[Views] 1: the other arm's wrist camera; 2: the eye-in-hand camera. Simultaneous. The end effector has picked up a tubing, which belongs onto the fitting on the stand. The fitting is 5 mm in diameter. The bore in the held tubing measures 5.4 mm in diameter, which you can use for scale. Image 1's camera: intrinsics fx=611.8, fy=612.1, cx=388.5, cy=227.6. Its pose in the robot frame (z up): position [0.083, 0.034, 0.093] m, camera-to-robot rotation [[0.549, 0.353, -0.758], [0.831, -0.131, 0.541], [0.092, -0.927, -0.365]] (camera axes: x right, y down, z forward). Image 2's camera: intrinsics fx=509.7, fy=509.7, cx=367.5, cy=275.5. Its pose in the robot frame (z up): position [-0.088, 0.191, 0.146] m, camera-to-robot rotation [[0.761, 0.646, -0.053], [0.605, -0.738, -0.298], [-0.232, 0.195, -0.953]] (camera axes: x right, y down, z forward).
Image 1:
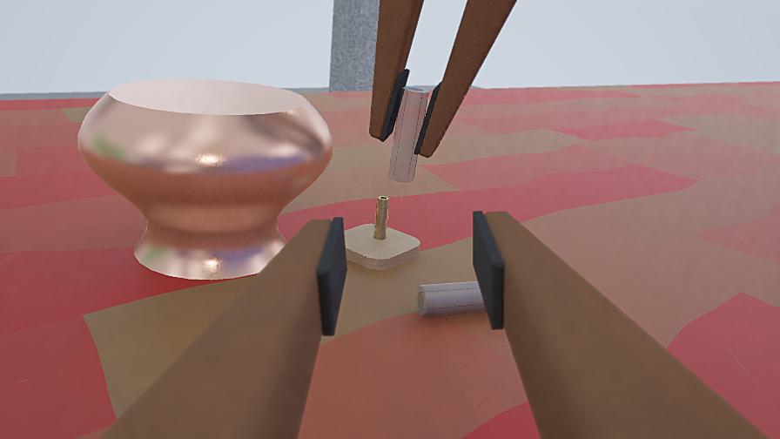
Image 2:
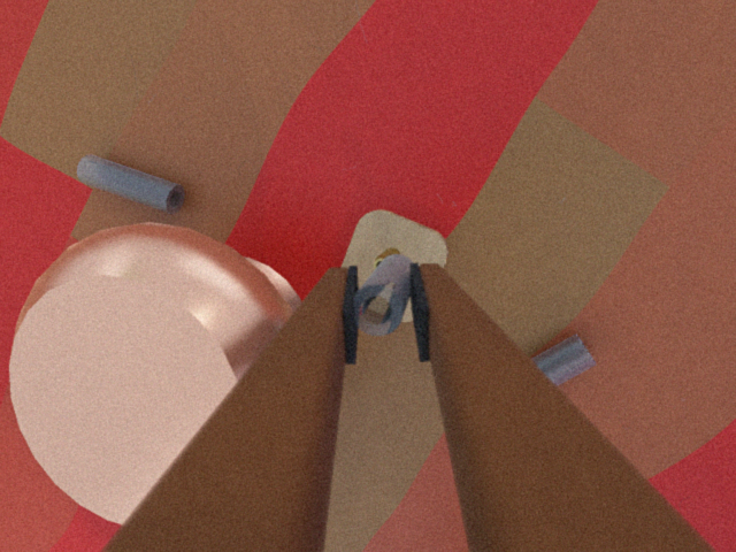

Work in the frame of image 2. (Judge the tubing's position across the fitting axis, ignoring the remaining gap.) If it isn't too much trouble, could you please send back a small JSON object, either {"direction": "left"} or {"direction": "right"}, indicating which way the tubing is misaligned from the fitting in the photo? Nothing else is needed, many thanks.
{"direction": "right"}
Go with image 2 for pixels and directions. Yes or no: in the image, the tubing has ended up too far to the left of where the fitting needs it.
No
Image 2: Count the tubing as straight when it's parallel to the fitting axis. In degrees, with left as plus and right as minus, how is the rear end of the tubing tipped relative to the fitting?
-4°
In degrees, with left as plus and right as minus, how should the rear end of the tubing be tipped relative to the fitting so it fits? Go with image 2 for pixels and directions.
+4°
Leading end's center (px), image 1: (400, 178)
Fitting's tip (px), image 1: (383, 198)
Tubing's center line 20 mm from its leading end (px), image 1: (409, 124)
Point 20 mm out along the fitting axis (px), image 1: (388, 145)
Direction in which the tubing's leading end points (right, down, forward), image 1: [-0.15, 0.91, 0.39]
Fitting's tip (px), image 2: (380, 265)
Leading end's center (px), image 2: (397, 273)
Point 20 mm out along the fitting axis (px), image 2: (362, 281)
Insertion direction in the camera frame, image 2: [0.23, -0.19, 0.95]
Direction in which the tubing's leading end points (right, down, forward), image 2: [0.17, -0.21, 0.96]
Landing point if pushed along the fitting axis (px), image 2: (403, 267)
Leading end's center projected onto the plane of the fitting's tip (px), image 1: (398, 201)
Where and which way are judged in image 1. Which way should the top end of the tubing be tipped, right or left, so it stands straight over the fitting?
It should be tipped left.
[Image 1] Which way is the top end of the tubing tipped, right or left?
It's tipped right.
